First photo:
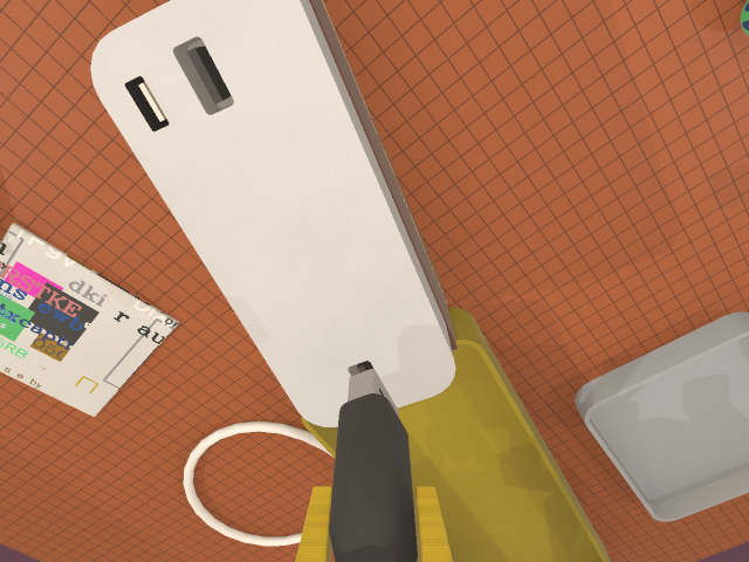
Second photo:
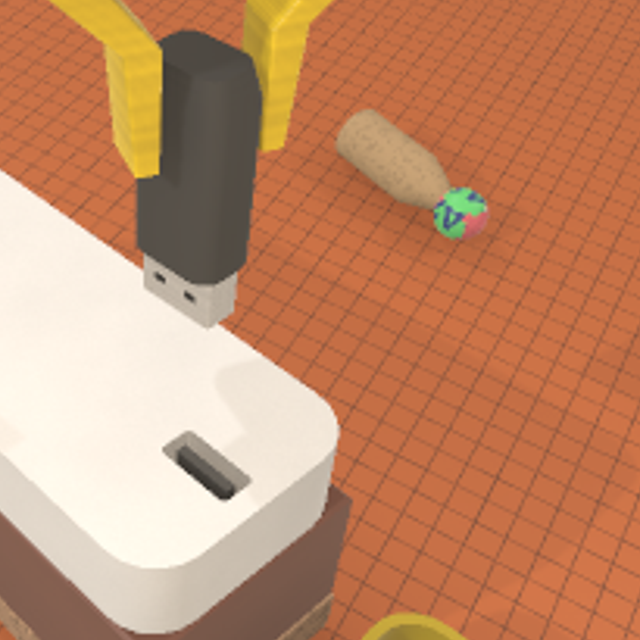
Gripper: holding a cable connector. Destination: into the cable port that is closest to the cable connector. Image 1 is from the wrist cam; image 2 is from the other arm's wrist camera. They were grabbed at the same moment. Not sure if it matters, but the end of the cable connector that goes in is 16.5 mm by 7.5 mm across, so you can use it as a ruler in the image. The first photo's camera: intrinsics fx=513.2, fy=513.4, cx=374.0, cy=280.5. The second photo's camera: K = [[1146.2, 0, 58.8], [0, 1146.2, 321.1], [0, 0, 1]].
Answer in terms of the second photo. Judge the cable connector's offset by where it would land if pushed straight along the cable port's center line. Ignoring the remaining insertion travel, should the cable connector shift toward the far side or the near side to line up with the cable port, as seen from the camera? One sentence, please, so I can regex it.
It should shift toward the near side.
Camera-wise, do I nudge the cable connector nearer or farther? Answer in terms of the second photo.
nearer
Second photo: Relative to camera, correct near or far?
Near
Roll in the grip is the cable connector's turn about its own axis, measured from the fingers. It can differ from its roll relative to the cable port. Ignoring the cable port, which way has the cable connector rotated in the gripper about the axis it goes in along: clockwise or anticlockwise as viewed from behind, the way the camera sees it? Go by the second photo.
anticlockwise
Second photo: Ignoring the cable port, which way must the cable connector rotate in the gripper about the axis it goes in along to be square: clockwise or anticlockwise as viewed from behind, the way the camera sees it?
clockwise
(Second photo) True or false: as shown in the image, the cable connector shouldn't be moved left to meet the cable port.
True
